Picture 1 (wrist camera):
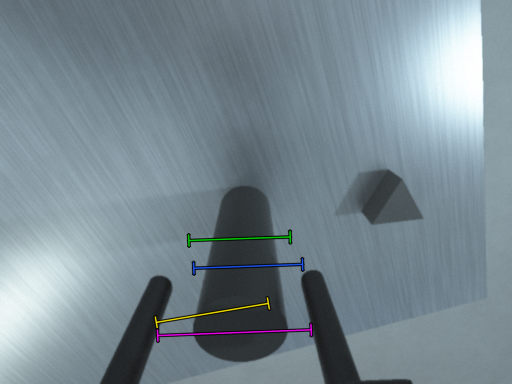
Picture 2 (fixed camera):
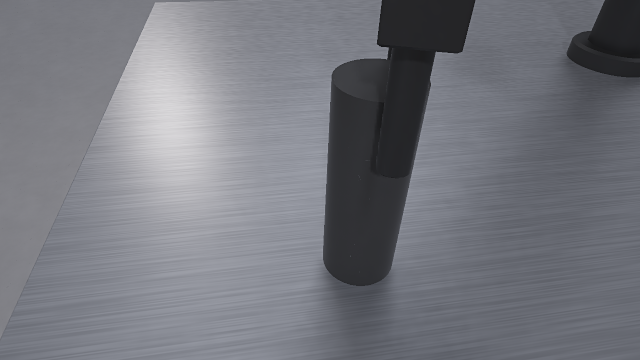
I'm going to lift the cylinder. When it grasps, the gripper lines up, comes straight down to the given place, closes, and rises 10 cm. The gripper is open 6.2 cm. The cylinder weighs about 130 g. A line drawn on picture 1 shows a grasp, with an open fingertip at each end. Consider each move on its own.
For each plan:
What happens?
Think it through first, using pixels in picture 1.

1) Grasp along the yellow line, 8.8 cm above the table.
Open fingertips: (156, 322) and (268, 303)
Way in: a finger hits the cylinder at (284, 336).
Answer: A finger hits the cylinder on the way in.

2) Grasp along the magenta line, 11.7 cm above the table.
Open fingertips: (157, 335) and (311, 329)
Way in: clear.
Between the pads: nothing. They close 0.5 cm short of it.
Answer: The fingers miss it, and close on air.
